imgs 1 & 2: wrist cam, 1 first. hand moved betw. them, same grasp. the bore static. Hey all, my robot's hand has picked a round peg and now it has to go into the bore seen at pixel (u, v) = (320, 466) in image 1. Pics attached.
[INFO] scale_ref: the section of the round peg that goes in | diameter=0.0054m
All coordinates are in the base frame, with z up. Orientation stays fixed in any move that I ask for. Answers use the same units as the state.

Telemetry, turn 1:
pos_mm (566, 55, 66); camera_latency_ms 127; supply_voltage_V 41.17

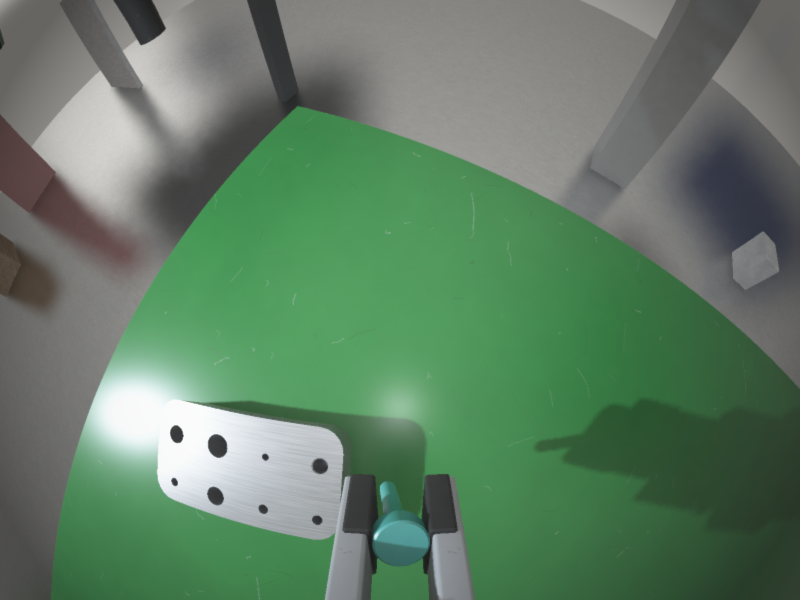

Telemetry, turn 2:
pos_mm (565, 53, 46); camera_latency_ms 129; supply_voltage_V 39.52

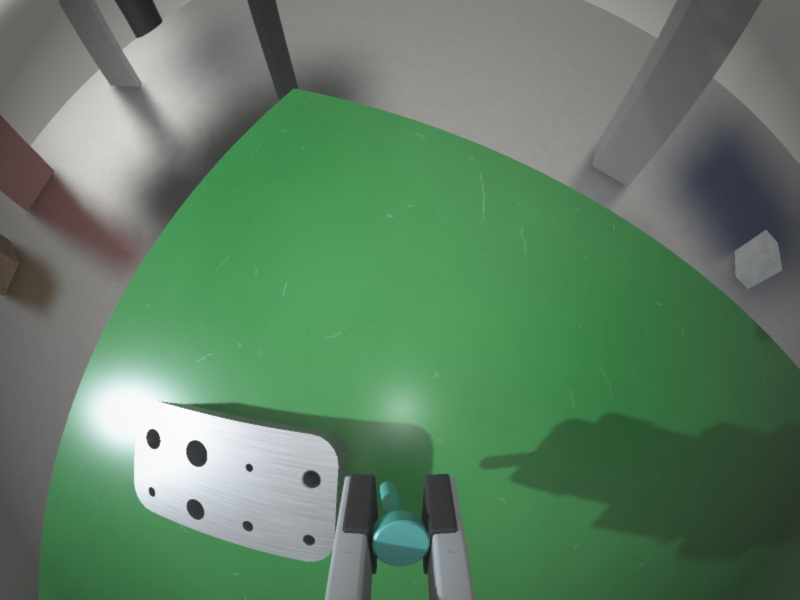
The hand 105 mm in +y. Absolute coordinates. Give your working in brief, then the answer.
Now at (565, 53, 46)
Move by (0, 105, 0)
x: 565 + 0 = 565
y: 53 + 105 = 158
z: 46 + 0 = 46
Answer: (565, 158, 46)

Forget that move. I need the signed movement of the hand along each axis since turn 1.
(-1, -2, -20)
